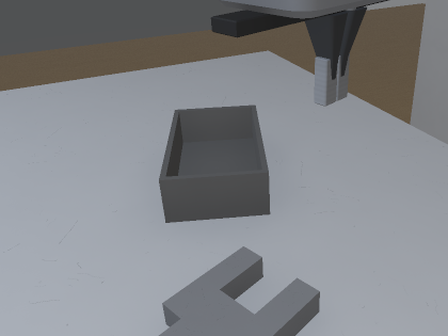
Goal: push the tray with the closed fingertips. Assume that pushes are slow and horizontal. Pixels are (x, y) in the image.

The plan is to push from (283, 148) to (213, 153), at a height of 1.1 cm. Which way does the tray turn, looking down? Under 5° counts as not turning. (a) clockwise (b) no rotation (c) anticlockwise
c
